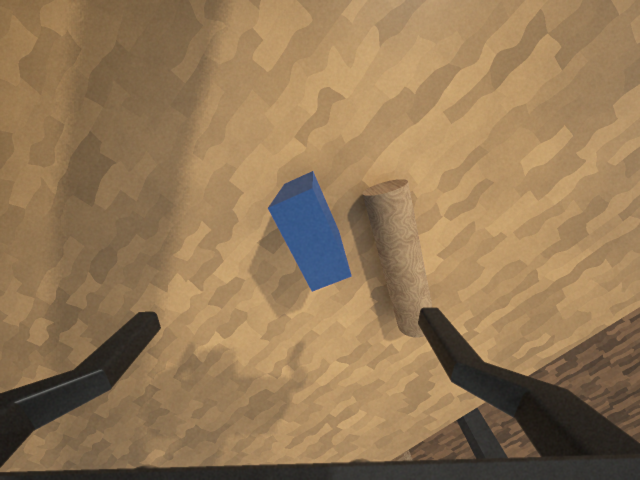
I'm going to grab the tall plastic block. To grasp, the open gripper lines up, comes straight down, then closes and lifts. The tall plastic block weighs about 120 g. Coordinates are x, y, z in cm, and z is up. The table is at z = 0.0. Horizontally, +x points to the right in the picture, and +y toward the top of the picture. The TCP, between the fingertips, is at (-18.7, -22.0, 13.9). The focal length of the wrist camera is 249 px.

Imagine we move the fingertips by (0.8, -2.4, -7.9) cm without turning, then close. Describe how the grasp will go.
It slips out as the fingers close.
